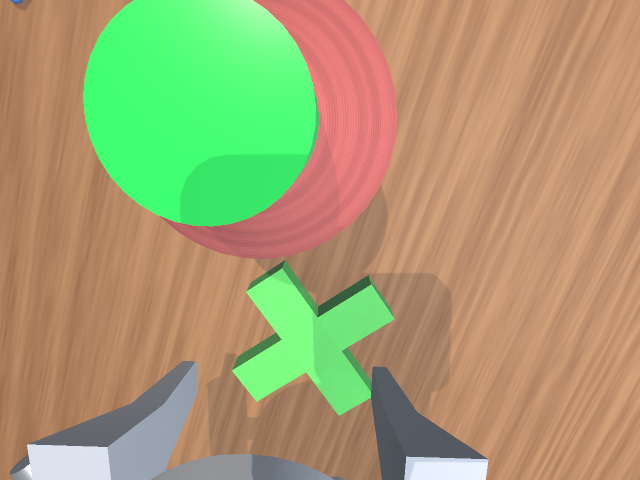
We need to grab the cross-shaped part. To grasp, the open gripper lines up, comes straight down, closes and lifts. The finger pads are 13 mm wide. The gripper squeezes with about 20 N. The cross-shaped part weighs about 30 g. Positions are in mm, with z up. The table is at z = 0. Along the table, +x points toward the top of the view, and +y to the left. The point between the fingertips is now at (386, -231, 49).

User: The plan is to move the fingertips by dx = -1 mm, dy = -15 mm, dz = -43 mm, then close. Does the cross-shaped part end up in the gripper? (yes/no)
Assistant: yes

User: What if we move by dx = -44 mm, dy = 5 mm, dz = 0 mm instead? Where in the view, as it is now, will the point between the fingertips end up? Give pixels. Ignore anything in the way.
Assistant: (274, 478)

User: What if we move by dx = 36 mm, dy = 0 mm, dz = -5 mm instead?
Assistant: (283, 281)
